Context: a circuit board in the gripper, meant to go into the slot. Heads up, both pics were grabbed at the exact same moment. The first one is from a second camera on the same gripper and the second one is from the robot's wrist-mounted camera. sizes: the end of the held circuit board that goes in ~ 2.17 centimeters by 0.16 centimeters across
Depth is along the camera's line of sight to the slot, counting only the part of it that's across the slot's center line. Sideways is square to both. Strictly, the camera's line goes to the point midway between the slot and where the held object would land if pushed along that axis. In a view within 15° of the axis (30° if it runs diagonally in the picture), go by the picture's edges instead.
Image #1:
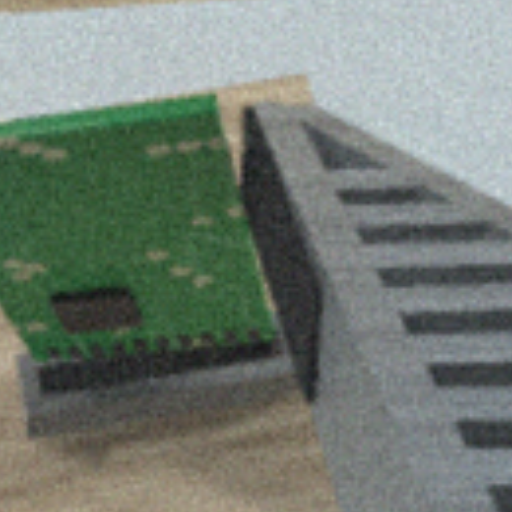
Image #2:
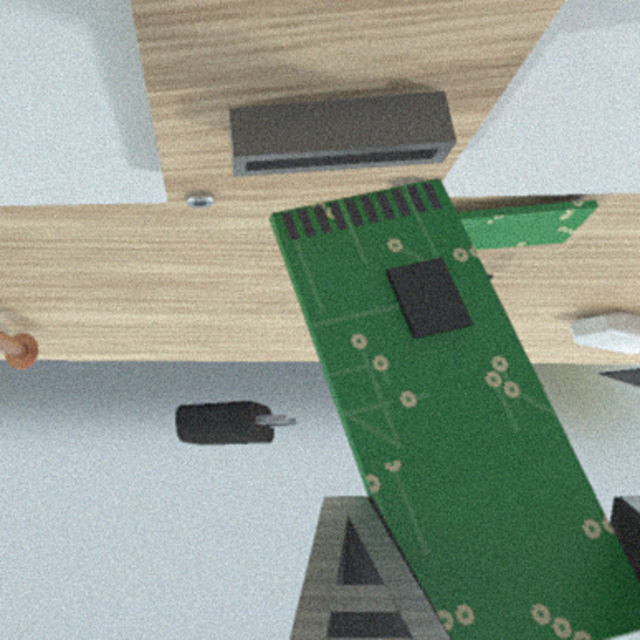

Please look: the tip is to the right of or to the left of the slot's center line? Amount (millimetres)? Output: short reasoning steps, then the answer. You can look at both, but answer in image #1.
Tip at (153, 343), slot at (160, 361)
Gap along the axis ≈ 5.1 mm
Pushed straight in, it lands at (149, 363)
Its miss has a component of 10.5 px left
Scale that way ≈ 10.82 px/mm
Offset = 10.5 / 10.82 = 1.0 mm
=> 1.0 mm left
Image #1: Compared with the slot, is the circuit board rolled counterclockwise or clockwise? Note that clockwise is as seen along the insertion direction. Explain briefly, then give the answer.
Across its tip, its midline runs from (35, 355) to (274, 331)
Matched to the slot, that would run from (38, 371) to (271, 315)
So it's rolled about 8° clockwise
=> Clockwise
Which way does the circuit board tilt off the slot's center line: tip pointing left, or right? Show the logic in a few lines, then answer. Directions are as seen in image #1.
Tip at (153, 343)
30 mm back along its center line: (98, 222)
If it were straight, that would be at (180, 200)
The difference has a component of 76.7 px left
At about 13.31 px/mm, that's 76.7 / 13.31 = 5.8 mm
Its back end leans asin(5.8 / 30) = 11° that way, so its tip points right
=> Right
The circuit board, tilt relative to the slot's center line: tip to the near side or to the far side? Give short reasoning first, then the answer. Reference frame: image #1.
Tip at (153, 343)
30 mm back along its center line: (98, 222)
If it were straight, that would be at (180, 200)
The difference has a component of 33.7 px to the near side
At about 11.87 px/mm, that's 33.7 / 11.87 = 2.8 mm
Its back end leans asin(2.8 / 30) = 5° that way, so its tip points to the far side
=> Far side
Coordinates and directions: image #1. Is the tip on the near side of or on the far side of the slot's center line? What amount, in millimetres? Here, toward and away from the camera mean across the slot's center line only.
0.4 mm to the near side
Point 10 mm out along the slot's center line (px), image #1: (168, 322)
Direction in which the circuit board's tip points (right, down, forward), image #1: [0.27, 0.41, 0.87]
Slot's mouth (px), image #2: (339, 160)
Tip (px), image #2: (354, 197)
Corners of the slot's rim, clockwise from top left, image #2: (246, 161), (439, 148), (433, 158), (245, 171)
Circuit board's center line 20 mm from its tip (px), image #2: (421, 357)
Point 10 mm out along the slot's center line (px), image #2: (351, 235)
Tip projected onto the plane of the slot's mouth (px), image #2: (347, 159)
